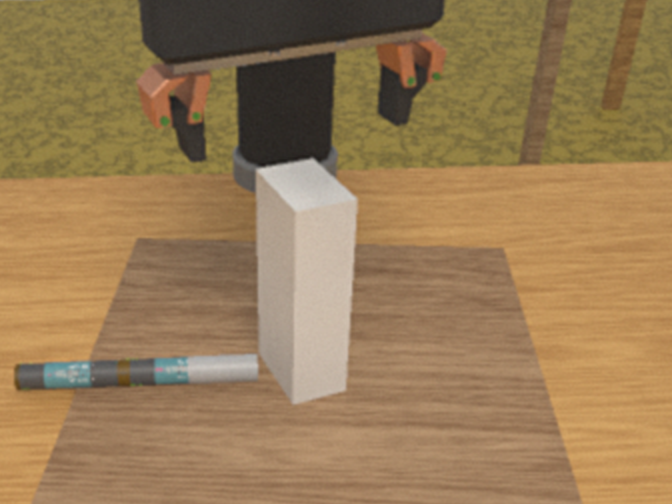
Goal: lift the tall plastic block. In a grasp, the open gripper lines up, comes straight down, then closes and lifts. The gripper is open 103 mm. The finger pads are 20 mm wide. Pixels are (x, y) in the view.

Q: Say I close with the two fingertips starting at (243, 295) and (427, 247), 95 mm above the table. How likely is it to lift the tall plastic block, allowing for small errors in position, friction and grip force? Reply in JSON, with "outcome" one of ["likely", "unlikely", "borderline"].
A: {"outcome": "unlikely"}
